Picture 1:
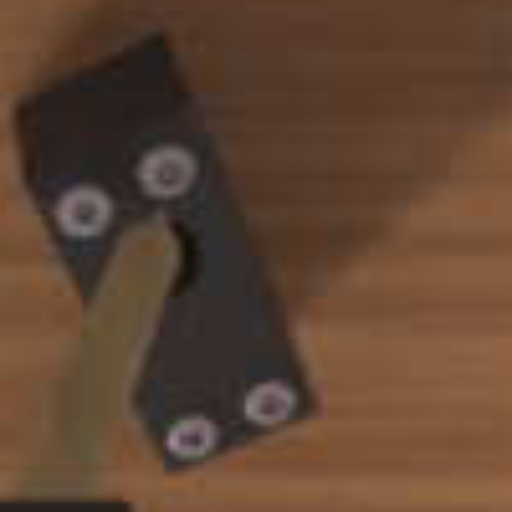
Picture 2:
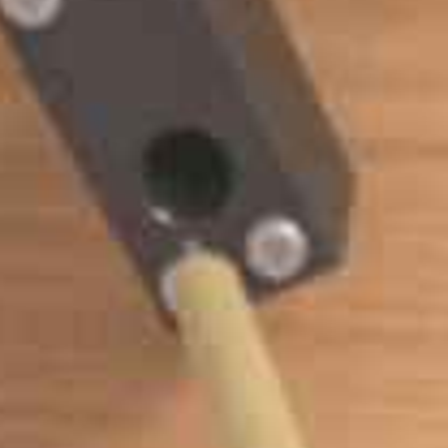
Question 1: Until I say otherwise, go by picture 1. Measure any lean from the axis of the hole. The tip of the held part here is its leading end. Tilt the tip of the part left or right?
Left
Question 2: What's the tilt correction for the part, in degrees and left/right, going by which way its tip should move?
14.9° left
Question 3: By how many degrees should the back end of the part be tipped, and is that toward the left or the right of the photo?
14.9°, toward the right.
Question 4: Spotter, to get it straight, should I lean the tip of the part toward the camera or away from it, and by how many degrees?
Toward the camera, 5.0°
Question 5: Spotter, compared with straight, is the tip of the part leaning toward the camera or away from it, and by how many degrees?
Away from the camera, 5.0°
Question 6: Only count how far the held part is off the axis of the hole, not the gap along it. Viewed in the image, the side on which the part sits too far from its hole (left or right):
Right
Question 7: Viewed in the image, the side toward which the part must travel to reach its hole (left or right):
Left
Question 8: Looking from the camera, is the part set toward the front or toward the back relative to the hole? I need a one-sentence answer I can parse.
It is set toward the front.
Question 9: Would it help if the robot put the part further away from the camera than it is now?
Yes
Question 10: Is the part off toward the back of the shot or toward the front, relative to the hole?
Toward the front
